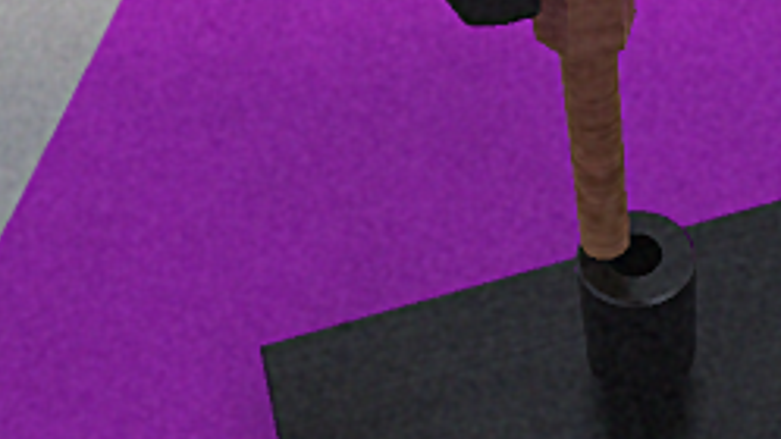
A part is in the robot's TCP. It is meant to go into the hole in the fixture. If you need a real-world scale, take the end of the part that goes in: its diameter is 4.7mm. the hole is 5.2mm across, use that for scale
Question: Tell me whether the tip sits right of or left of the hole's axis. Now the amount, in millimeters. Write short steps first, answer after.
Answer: Tip at (605, 239), hole at (635, 255)
Gap along the axis ≈ 0.7 mm
Pushed straight in, it lands at (605, 244)
Its miss has a component of 28.8 px left
Scale that way ≈ 10.55 px/mm
Offset = 28.8 / 10.55 = 2.7 mm
Final answer: left, 2.7 mm

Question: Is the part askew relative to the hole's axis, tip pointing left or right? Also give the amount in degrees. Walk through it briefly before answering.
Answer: Tip at (605, 239)
20 mm back along its center line: (591, 90)
If it were straight, that would be at (591, 90)
The difference has a component of 0.0 px left
At about 12.2 px/mm, that's 0.0 / 12.2 = 0.0 mm
Its rear end leans asin(0.0 / 20) = 0° that way
Final answer: 0°

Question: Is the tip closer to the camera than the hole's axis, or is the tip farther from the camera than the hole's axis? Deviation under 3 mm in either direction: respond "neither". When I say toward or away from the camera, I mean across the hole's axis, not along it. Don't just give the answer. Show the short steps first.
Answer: Tip at (605, 239), hole at (635, 255)
Gap along the axis ≈ 0.7 mm
Pushed straight in, it lands at (605, 244)
Its miss has a component of 13.2 px farther from the camera
Scale that way ≈ 8.42 px/mm
Offset = 13.2 / 8.42 = 1.6 mm
Final answer: neither

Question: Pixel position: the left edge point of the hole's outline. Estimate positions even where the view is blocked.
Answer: (608, 257)

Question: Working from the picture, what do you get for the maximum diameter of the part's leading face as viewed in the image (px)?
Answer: 49 px

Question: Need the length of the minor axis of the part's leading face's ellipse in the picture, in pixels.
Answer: 39 px

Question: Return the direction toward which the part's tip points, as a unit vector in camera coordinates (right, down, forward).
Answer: [0.06, 0.54, 0.84]

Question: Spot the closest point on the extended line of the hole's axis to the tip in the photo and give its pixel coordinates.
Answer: (634, 250)
